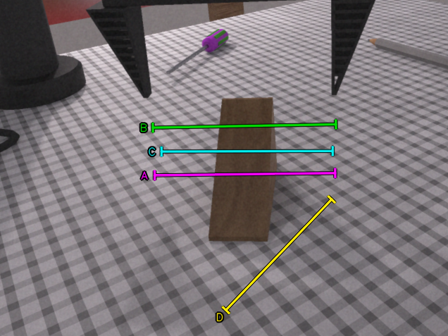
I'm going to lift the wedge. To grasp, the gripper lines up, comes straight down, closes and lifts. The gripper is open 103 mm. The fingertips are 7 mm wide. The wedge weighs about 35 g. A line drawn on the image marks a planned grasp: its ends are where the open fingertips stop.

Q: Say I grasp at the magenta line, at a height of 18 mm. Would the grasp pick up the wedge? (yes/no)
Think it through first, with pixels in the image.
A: Open fingertips: [154, 175] and [335, 173]
Way in: clear.
The fingers overlap it by 11 mm from their tips.
Width at the pads: 30 mm
Once gripped, the pads press on it head-on.
Weight: about 35 g
Center of mass: [246, 165], 11 mm horizontally from the middle of where it's gripped
The pads can hold that.
Answer: yes
